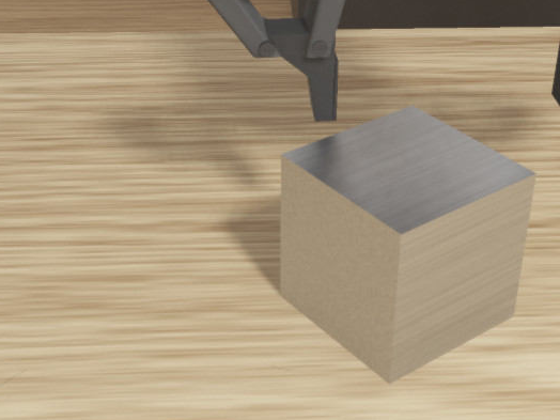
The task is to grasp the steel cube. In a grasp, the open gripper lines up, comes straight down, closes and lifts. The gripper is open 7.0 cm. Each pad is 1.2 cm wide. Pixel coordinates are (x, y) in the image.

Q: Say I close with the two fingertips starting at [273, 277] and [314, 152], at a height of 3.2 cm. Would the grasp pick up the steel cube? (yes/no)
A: no
